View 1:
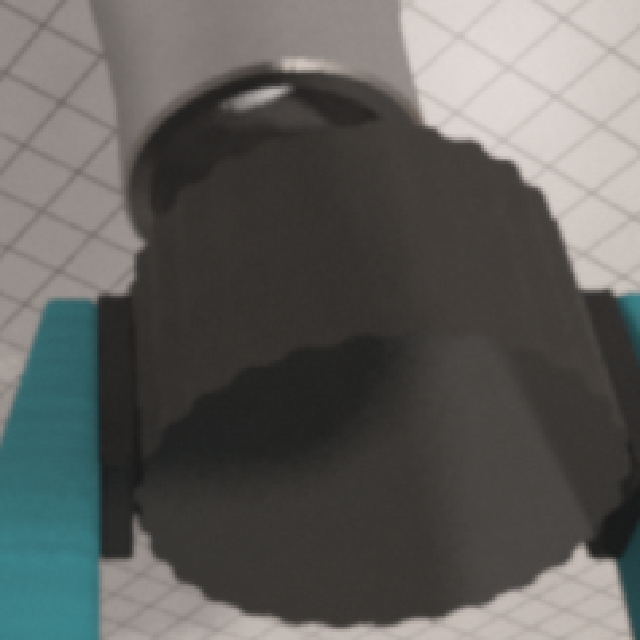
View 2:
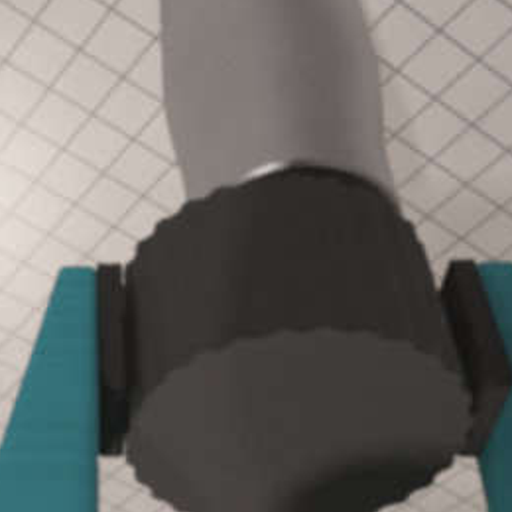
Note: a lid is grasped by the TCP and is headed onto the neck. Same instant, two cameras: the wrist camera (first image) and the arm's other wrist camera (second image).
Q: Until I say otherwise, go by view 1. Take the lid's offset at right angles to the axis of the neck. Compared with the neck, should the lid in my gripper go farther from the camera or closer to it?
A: It should go closer to the camera.
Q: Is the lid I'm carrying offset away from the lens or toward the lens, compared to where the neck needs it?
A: It's offset away from the lens.
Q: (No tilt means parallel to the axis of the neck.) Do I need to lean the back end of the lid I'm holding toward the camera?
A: No.
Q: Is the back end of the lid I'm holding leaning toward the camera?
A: Yes.
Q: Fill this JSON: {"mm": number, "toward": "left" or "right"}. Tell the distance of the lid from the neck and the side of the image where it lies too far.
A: {"mm": 3.1, "toward": "right"}
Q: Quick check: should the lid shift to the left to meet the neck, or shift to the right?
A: It should shift to the left.
